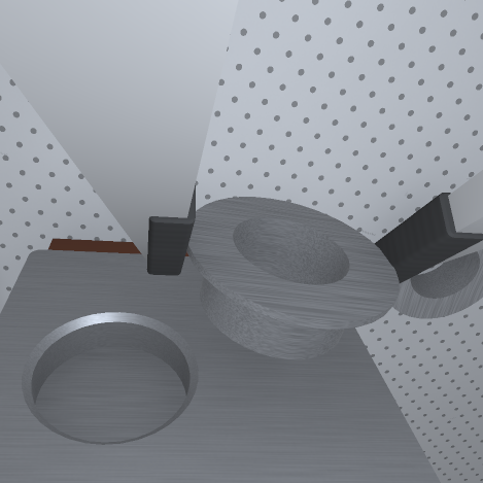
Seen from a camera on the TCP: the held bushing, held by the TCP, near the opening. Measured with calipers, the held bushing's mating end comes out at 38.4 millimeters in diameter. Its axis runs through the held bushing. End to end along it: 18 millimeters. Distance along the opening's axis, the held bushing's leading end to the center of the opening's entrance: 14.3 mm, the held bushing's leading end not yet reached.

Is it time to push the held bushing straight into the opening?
No. Tilt the held bushing's rear end 5.2° left, pivoting on its leading end. Shift the held bushing 38.7 mm left and 15.6 mm towards the camera. Then slide it straight in.
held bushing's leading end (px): (270, 304)
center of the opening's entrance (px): (112, 367)
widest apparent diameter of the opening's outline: 160 px
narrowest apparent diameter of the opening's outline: 119 px
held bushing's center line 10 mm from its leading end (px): (281, 274)
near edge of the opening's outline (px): (91, 435)
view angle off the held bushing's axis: 53.2°
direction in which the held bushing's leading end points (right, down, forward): [-0.17, 0.83, 0.53]
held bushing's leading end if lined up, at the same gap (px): (113, 324)
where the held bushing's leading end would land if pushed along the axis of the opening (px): (261, 344)
